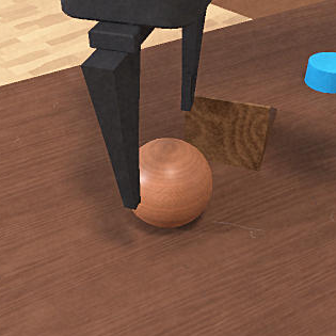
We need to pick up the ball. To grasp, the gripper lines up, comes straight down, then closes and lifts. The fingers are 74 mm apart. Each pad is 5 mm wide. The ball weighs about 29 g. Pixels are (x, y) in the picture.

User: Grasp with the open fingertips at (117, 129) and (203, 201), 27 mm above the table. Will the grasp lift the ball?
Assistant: Yes.
